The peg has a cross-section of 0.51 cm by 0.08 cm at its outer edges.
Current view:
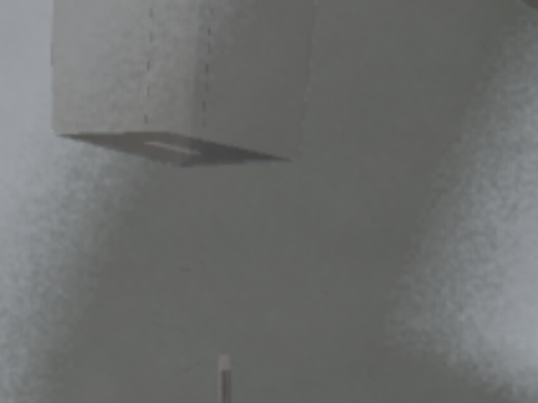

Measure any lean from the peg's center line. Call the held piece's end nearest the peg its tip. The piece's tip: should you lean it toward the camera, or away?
toward

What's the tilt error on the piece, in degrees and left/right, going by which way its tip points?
4° left

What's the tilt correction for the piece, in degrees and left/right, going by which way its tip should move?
4° right

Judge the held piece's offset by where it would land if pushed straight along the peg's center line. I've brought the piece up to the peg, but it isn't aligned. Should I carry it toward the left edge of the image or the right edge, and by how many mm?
The right edge, 3.6 mm
